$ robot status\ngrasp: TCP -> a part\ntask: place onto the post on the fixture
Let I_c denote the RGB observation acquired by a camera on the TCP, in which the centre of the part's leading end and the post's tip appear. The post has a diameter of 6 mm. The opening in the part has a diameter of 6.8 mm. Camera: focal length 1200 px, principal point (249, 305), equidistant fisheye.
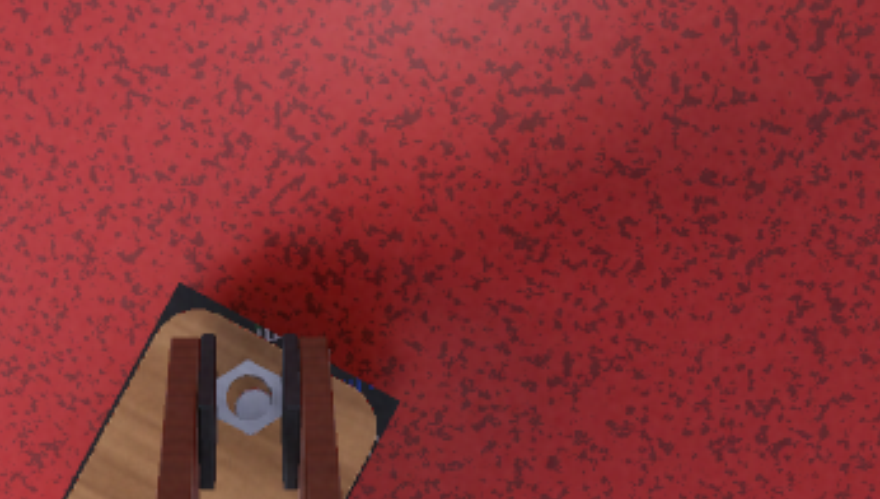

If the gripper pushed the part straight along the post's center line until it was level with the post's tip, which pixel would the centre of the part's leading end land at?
(249, 399)
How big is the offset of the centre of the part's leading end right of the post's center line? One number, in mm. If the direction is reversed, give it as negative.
-1
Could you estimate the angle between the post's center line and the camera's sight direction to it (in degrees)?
1°
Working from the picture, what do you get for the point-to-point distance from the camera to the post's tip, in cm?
18.1 cm
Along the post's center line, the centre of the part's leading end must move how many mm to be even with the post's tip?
Can't tell exactly when looking along the axis: roughly 0 to 13 mm. A side view would help.
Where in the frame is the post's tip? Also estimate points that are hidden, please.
(254, 408)
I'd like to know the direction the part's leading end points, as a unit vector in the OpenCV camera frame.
[-0.01, 0.14, 0.99]
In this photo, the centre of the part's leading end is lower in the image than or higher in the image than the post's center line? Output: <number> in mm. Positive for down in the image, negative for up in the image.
-1
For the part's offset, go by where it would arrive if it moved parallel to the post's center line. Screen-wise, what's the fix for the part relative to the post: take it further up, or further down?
Take it further down on the screen.
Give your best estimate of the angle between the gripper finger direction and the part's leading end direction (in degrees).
41°
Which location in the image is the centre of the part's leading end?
(249, 399)
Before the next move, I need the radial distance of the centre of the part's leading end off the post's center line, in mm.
2 mm
